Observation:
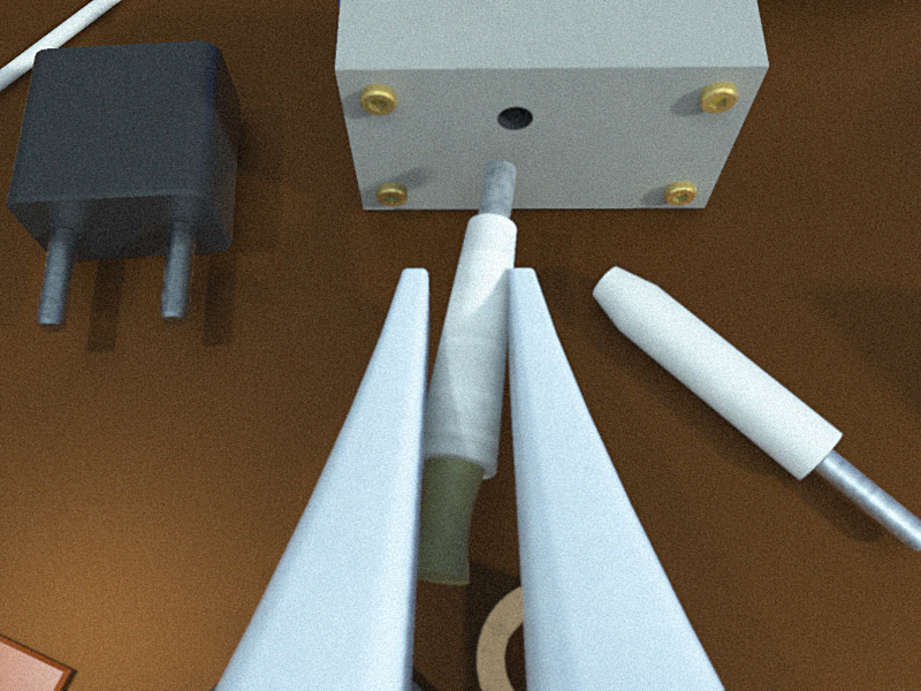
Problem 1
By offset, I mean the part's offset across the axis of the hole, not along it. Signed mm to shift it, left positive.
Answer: -2.3 mm
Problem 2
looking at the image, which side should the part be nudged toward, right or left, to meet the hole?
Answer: right
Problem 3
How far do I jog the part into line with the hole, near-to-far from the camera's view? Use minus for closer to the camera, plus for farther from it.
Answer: -5.4 mm
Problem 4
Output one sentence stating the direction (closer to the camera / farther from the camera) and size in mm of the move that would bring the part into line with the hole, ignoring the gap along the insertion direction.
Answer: Move it 5.4 mm closer to the camera.
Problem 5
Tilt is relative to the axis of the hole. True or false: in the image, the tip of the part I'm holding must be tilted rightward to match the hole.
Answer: False
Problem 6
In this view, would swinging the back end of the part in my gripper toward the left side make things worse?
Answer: Yes
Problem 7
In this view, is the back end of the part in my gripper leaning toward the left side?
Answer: Yes
